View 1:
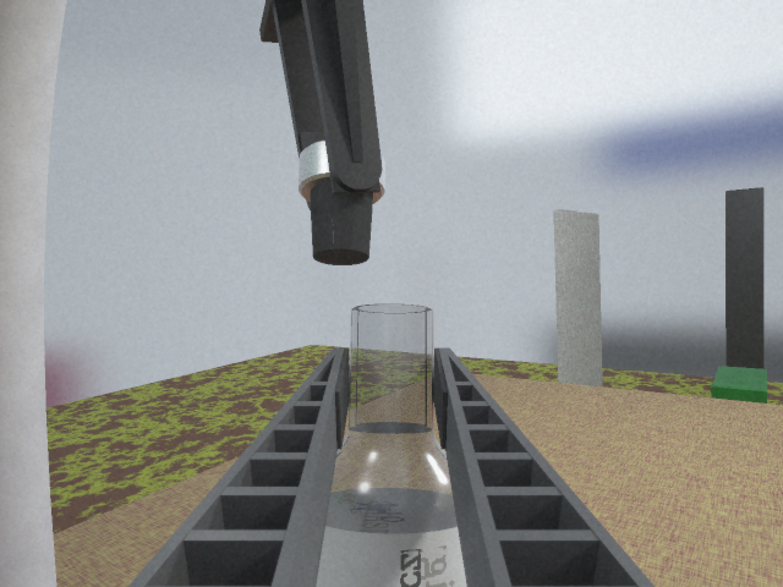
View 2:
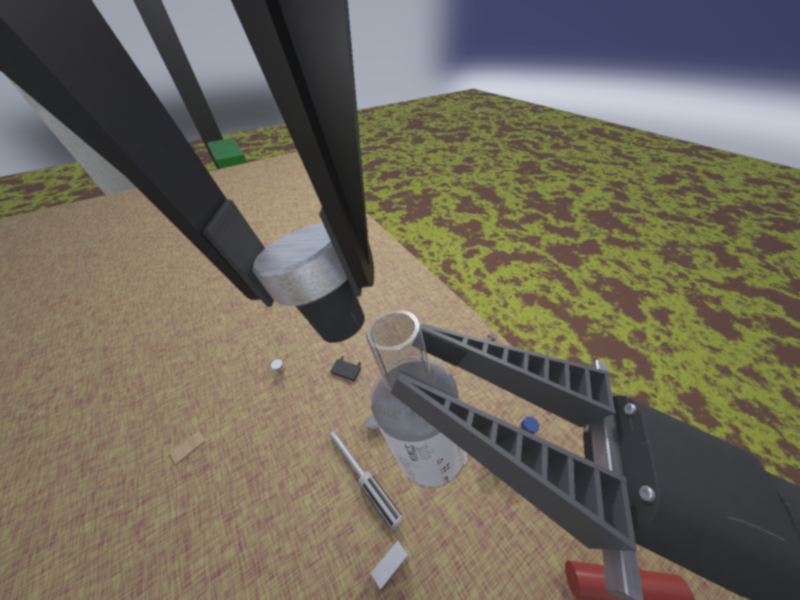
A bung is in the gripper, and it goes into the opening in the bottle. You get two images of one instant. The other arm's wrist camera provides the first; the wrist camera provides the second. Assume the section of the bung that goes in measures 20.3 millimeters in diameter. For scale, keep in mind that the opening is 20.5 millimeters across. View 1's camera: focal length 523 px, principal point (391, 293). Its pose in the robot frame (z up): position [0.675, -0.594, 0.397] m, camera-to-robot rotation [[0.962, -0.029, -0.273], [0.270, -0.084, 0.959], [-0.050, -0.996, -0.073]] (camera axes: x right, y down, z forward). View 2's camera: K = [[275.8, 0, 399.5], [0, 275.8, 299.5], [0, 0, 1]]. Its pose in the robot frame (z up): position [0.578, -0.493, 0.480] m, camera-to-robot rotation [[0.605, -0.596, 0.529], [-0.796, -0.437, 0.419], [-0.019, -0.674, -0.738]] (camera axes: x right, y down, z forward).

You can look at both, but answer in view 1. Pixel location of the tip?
(341, 257)
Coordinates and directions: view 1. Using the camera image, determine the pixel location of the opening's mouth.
(392, 309)
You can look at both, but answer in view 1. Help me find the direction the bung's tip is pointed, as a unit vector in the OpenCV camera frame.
[0.01, 0.97, -0.23]
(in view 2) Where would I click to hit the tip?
(342, 324)
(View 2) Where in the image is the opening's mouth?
(392, 328)
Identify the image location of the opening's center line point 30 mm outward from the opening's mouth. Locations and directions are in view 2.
(374, 273)
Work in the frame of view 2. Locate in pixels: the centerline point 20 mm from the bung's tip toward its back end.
(318, 283)
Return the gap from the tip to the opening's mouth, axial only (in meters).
0.0175 m
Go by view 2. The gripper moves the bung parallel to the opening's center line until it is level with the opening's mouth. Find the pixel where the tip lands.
(356, 354)
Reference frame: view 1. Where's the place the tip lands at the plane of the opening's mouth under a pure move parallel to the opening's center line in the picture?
(339, 312)
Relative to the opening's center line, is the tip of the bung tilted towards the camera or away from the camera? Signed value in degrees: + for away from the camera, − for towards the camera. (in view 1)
-4.8
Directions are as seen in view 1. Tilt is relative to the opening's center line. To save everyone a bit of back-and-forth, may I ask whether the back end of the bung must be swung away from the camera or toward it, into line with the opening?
Toward
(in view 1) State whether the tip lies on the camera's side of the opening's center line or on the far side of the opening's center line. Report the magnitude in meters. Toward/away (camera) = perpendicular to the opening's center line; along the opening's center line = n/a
Far side, 0.0103 m
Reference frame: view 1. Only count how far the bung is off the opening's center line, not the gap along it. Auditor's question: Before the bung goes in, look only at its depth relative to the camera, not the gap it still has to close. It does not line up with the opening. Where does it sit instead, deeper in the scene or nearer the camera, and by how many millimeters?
Deeper in the scene, 10.3 mm
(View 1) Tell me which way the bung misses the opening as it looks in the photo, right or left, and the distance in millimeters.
Left, 16.0 millimeters
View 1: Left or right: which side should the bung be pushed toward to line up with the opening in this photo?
right
